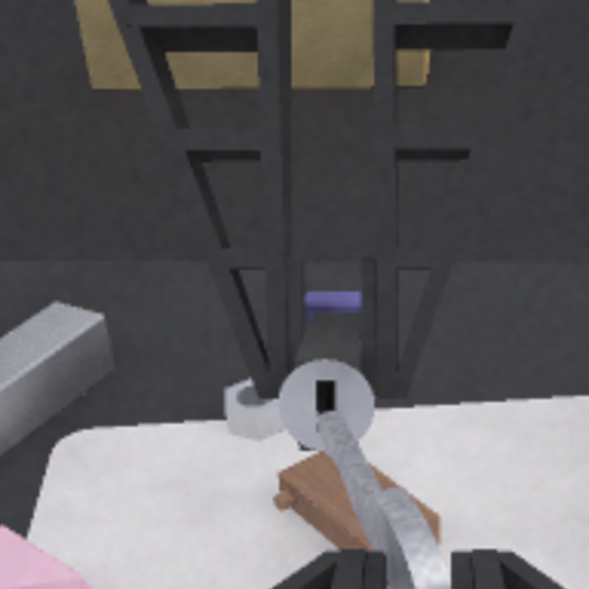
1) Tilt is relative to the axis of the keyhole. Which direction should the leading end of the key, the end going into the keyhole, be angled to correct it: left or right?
right
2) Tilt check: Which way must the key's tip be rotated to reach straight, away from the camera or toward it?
The tip must be rotated 7° away from the camera.
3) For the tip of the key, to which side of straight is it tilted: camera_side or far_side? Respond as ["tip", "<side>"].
["tip", "camera_side"]
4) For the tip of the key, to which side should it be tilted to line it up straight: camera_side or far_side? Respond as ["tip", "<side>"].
["tip", "far_side"]
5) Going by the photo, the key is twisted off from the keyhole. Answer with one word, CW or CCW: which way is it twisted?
CCW
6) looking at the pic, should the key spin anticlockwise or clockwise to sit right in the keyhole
clockwise
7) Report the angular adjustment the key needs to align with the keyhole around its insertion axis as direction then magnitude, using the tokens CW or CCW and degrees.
CW 7
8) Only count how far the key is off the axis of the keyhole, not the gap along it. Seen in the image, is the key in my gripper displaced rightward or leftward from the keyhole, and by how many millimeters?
Rightward, 0.7 mm
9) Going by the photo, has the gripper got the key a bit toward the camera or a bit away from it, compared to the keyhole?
A bit away from the camera, 1.0 mm.
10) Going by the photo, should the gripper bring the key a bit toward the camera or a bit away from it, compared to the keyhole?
A bit toward the camera, 1.0 mm.
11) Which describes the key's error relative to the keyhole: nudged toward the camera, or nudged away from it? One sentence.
It's nudged away from the camera.
